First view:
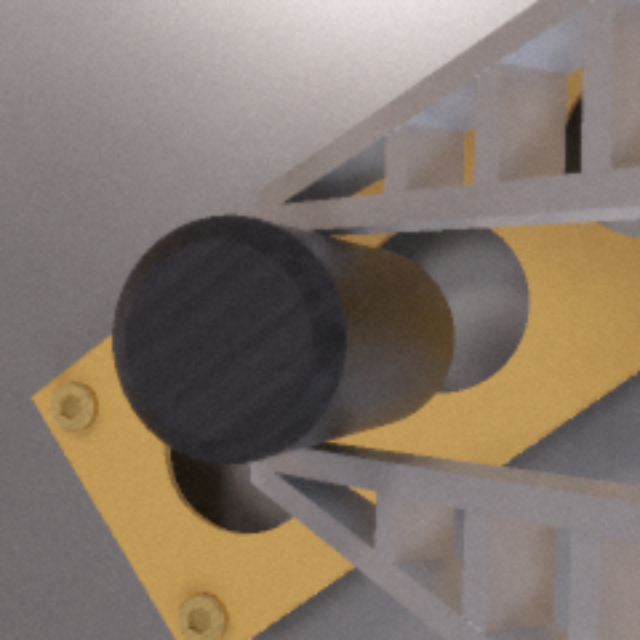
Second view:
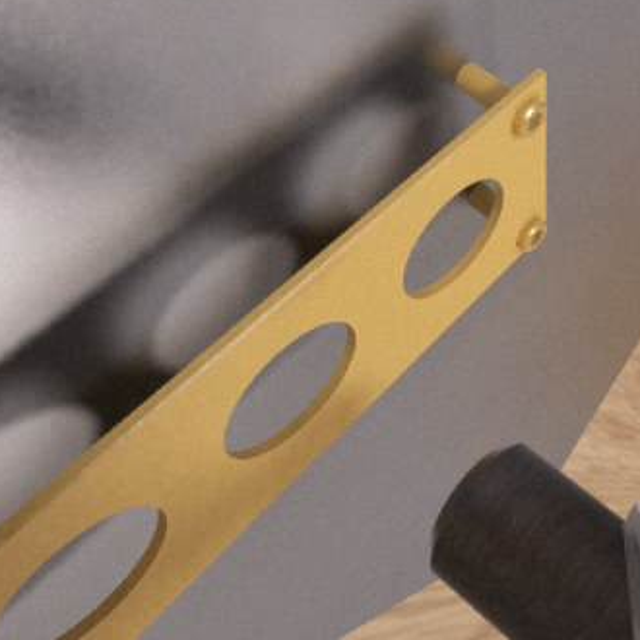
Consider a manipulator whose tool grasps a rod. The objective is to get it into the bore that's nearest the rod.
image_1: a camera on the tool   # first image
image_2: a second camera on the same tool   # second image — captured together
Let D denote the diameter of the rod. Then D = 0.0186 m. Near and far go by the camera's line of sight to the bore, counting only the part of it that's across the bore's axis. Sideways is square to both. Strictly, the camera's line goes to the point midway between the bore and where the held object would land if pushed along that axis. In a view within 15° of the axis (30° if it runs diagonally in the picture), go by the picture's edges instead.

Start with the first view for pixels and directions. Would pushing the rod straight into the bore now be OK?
No. Swing the rod's tail end 4 degrees up in the image, pivoting on its tip. Move the rod 6.2 mm up in the image. Then guide it straight in.
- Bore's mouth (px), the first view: [439, 303]
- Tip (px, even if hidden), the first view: [371, 337]
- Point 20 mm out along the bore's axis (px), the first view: [401, 289]
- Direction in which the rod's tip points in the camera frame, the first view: [0.32, 0.01, 0.95]
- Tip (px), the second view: [470, 498]
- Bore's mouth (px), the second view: [293, 389]
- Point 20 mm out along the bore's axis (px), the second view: [391, 479]
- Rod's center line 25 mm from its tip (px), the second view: [625, 625]
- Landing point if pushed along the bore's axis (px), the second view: [309, 354]
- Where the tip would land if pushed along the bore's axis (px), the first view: [436, 352]
